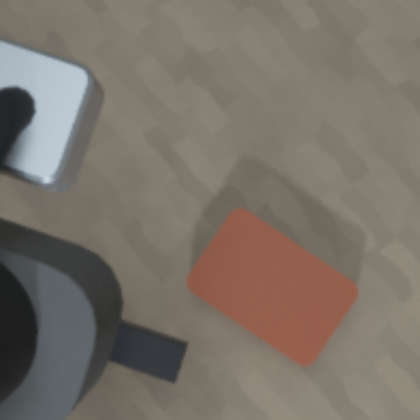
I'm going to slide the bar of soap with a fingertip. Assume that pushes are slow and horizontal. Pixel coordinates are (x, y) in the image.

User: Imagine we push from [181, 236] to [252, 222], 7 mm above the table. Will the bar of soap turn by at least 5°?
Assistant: Yes
